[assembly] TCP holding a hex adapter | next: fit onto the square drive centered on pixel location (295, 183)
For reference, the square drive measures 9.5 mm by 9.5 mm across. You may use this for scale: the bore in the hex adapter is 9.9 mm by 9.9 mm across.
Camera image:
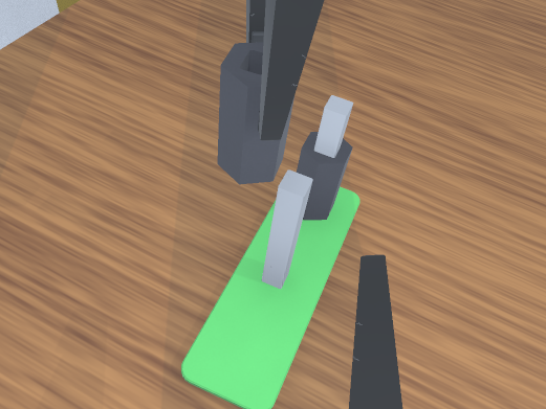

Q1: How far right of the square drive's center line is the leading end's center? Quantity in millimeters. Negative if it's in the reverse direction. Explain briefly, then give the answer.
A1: Leading end at (250, 162), square drive at (295, 183)
Gap along the axis ≈ 1.9 mm
Pushed straight on, it lands at (250, 166)
Its miss has a component of 47.8 px left
Scale that way ≈ 2.92 px/mm
Offset = 47.8 / 2.92 = 16.4 mm
So: -16.4
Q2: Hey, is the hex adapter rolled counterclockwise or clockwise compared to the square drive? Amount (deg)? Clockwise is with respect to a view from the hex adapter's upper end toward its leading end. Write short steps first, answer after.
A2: Across its leading end, its midline runs from (223, 153) to (277, 170)
Matched to the square drive, that would run from (224, 152) to (277, 172)
So it's rolled about 6° counterclockwise
So: Counterclockwise, 6°
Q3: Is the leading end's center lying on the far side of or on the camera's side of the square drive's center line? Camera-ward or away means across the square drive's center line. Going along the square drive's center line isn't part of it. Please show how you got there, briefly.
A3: Leading end at (250, 162), square drive at (295, 183)
Gap along the axis ≈ 1.9 mm
Pushed straight on, it lands at (250, 166)
Its miss has a component of 9.6 px away from the camera
Scale that way ≈ 2.11 px/mm
Offset = 9.6 / 2.11 = 4.5 mm
So: Far side
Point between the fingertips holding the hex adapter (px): (262, 106)
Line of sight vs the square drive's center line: 44°
